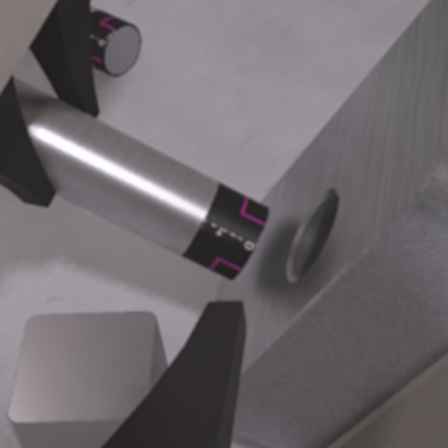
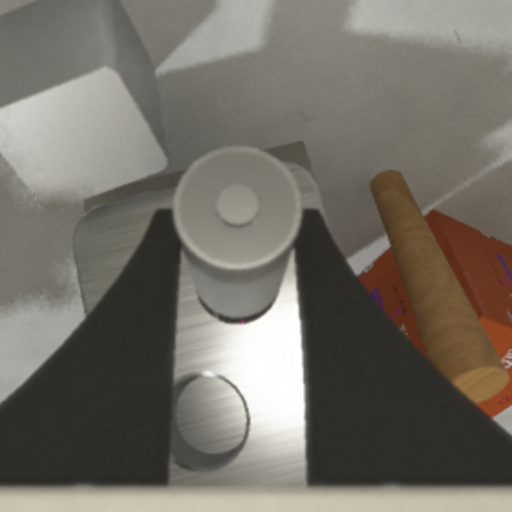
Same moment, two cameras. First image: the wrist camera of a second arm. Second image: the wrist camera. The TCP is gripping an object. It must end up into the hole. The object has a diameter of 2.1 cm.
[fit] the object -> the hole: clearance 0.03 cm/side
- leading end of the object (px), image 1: [250, 244]
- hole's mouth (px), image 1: [312, 234]
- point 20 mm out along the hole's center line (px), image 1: [233, 196]
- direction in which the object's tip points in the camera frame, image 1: [0.85, 0.44, 0.28]
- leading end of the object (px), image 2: [237, 282]
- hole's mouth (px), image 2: [201, 421]
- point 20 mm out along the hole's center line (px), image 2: [191, 427]
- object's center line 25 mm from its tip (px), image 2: [237, 262]
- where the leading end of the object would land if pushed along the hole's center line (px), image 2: [238, 283]
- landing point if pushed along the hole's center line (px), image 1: [262, 249]
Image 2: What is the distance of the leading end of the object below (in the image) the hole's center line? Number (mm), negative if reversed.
-33
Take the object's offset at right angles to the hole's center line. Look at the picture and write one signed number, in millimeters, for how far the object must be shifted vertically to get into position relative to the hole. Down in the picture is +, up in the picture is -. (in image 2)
+33 mm
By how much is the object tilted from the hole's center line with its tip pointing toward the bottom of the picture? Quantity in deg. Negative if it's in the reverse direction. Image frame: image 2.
4
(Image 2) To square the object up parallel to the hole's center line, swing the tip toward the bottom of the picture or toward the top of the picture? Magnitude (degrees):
4° up
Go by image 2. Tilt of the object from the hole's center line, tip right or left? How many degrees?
4° left
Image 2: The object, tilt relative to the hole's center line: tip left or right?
left
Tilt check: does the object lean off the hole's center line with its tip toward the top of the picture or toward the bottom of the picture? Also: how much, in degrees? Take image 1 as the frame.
1° down
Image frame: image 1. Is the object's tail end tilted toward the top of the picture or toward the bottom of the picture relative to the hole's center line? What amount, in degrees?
1° up
